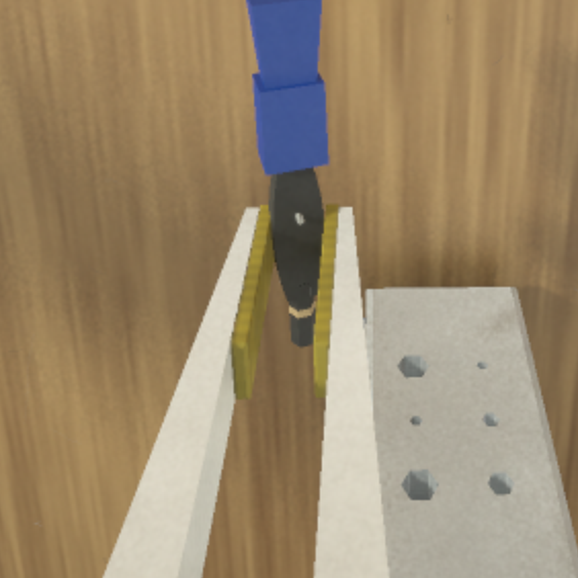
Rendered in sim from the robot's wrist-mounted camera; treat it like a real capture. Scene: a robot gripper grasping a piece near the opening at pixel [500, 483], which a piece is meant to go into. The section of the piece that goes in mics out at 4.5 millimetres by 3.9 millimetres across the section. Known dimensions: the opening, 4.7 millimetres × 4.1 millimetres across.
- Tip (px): (304, 339)
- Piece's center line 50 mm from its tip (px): (287, 68)
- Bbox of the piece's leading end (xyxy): [291, 330, 316, 347]
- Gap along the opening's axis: 25.3 mm
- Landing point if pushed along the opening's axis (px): (308, 450)
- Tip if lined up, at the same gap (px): (507, 368)

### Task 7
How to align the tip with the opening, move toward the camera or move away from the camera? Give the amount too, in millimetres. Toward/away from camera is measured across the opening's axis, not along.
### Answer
Toward, 5.7 mm

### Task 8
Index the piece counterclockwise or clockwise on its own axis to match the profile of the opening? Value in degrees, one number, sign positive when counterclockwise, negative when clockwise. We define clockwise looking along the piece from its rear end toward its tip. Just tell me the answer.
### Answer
-17

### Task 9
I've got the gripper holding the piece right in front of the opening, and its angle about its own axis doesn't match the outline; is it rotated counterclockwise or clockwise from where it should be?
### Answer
It's rotated 17° counterclockwise from where it should be.

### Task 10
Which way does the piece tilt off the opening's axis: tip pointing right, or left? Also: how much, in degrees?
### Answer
Right, 1°

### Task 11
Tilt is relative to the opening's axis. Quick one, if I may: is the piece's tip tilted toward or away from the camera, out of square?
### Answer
Toward
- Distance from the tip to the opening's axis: 34.6 mm
